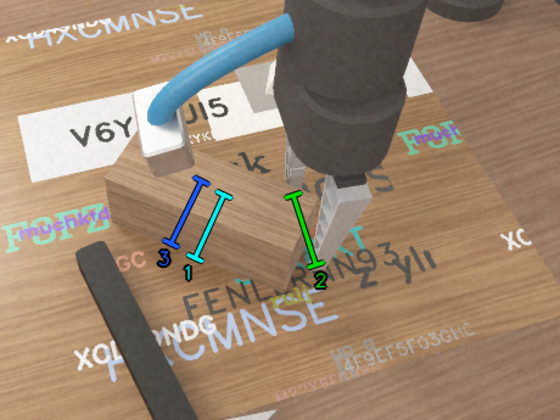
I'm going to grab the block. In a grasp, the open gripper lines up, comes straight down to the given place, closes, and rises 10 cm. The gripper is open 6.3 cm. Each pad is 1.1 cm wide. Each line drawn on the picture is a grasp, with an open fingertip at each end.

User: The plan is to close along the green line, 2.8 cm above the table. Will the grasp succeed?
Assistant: No
